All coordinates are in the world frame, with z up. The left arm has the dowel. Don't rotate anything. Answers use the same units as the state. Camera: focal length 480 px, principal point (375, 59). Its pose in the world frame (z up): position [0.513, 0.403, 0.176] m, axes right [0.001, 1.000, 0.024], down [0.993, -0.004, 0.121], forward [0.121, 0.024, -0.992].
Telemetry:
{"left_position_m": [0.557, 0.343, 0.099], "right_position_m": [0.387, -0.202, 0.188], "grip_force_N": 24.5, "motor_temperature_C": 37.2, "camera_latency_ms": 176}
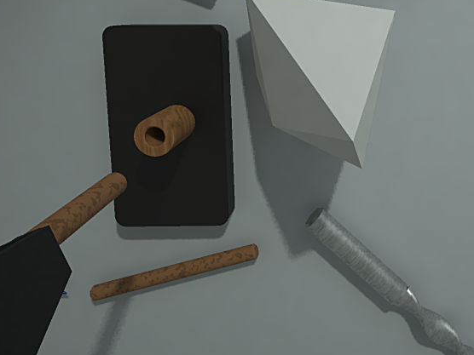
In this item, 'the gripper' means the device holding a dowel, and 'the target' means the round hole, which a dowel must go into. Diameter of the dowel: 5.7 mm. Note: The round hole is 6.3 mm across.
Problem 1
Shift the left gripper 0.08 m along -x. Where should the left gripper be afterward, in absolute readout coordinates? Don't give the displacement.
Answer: [0.477, 0.343, 0.099]
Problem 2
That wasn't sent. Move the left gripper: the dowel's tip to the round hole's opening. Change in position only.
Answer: [-0.003, -0.004, -0.030]
